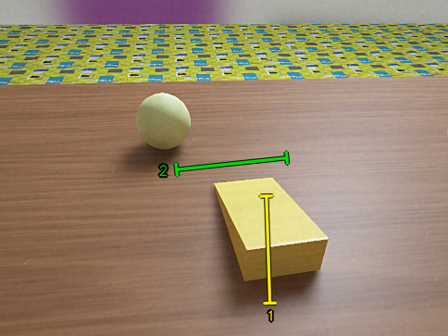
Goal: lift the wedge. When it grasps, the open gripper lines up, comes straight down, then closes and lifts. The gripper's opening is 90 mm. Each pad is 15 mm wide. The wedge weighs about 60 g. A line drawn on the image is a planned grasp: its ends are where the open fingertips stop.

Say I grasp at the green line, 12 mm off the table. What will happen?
The fingers miss it, and close on air.
